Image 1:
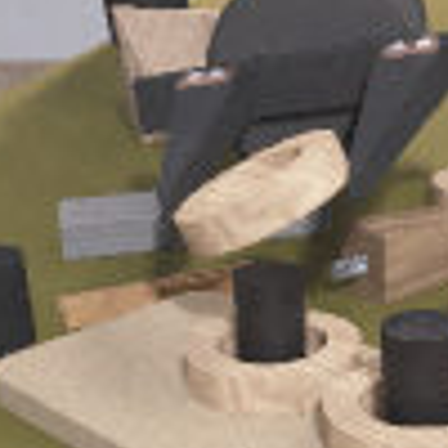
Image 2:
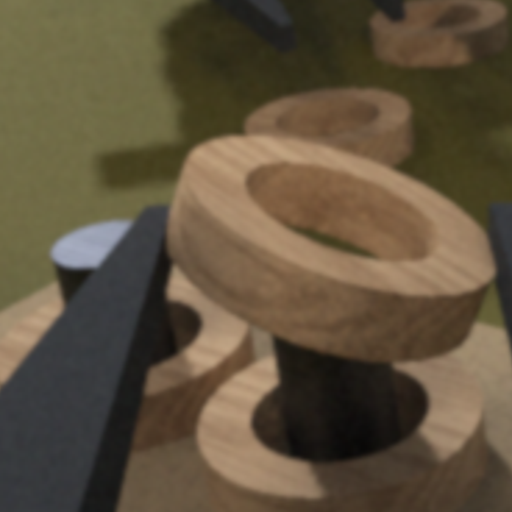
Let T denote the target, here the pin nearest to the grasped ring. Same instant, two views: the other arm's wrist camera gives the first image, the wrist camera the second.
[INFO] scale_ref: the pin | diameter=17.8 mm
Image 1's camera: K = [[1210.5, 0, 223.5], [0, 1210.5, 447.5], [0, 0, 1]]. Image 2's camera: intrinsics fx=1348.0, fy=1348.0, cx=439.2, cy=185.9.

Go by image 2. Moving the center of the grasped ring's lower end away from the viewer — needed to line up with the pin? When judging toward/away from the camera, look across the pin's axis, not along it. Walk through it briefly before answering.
Image 2: bottom at (321,273), pin at (327,307)
Image 1: bottom at (270,211), pin at (268,273)
Let g be the gap along the axis, d the offset away from image 2's camera, and s the offset to the right in image 2
s ≈ -0.1 mm
In image 2 it looks 4.8 mm out along the axis: 0.88 g + 0.47 d = 4.8
In image 1 it looks 15.2 mm out along the axis: 0.94 g - 0.34 d + 0.03 s = 15.2
Solving: g = 11.8 mm, d = -12.0 mm
Final answer: yes
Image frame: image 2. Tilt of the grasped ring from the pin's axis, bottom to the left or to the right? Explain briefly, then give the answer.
Bottom at (321,273)
10 mm back along its center line: (344,210)
If it were straight, that would be at (313,208)
The difference has a component of 30.6 px to the right
At about 7.38 px/mm, that's 30.6 / 7.38 = 4.1 mm
Its upper end leans asin(4.1 / 10) = 24° that way, so its bottom points to the left
Final answer: left
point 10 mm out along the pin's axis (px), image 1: (266,234)
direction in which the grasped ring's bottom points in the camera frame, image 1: [0.47, 0.81, 0.36]
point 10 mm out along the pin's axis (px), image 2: (319,248)
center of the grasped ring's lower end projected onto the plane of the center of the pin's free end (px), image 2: (331,347)
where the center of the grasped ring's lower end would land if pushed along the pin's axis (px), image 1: (272,256)
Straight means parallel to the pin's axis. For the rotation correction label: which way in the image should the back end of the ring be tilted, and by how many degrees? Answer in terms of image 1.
Right, 24°
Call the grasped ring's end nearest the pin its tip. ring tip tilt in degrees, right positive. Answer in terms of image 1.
24
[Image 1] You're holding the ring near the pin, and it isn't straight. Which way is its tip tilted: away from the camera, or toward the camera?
toward
